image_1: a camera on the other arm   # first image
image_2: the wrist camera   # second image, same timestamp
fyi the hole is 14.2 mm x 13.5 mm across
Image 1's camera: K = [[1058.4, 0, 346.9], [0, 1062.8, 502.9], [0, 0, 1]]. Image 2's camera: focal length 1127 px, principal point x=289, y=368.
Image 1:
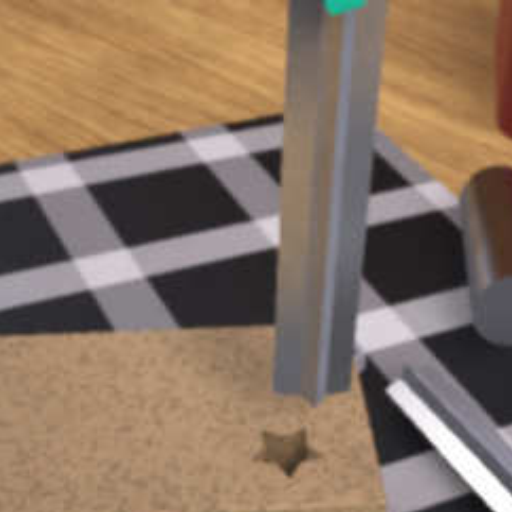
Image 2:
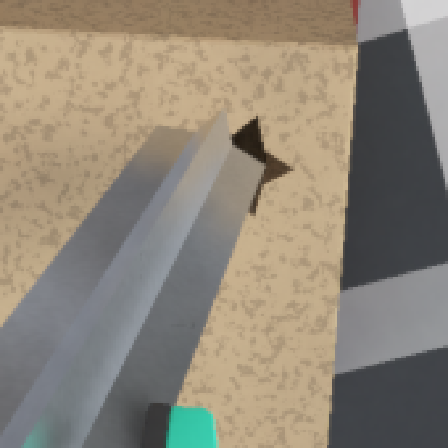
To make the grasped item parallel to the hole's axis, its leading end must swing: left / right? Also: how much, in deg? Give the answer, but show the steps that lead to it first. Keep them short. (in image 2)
Leading end at x=206, y=161
50 mm back along its center line: x=114, y=328
If it were straight, that would be at x=155, y=354
The difference has a component of 45.8 px left
At about 12.34 px/mm, that's 45.8 / 12.34 = 3.7 mm
Its tail end leans asin(3.7 / 50) = 4° that way, so its leading end points right
Final answer: left, 4 degrees

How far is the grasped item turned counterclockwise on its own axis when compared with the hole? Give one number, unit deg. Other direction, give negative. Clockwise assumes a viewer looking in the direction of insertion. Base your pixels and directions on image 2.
1

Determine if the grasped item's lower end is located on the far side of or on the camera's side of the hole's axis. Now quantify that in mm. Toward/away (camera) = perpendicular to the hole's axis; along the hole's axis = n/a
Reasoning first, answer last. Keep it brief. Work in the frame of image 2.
Image 2: leading end at x=206, y=161, hole at x=238, y=166
Image 1: leading end at x=309, y=386, hole at x=286, y=450
Let g be the gap along the axis, d the offset away from image 2's camera, and s the offset to the right in image 2
s ≈ -4.1 mm
In image 2 it looks 0.2 mm out along the axis: 0.32 g + 0.95 d + 0.04 s = 0.2
In image 1 it looks 11.3 mm out along the axis: 0.74 g + 0.06 d - 0.67 s = 11.3
Solving: g = 11.9 mm, d = -3.6 mm
Final answer: camera's side, 3.6 mm

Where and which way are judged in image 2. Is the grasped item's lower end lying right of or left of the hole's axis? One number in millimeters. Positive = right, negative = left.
-4.1

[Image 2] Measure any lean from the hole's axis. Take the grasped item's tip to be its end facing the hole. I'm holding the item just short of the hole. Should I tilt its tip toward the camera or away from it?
Toward the camera.

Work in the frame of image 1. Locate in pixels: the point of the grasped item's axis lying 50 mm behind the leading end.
x=329, y=102

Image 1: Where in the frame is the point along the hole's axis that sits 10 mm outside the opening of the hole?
x=286, y=407

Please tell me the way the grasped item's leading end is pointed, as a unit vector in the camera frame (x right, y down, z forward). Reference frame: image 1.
[-0.08, 0.76, 0.65]

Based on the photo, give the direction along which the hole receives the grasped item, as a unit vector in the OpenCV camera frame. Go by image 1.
[-0.05, 0.71, 0.70]

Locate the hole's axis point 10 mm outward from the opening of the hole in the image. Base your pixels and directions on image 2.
x=233, y=192

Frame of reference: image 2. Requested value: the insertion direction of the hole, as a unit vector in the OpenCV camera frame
[0.02, -0.48, 0.88]

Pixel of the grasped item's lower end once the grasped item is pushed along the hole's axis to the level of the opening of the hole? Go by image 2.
x=213, y=132

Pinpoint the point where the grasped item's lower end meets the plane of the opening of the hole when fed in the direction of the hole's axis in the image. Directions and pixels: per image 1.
x=308, y=437

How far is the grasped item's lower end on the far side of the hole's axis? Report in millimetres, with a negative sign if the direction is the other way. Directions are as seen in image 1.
3.8

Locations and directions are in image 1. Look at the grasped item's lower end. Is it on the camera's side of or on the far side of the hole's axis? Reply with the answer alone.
far side
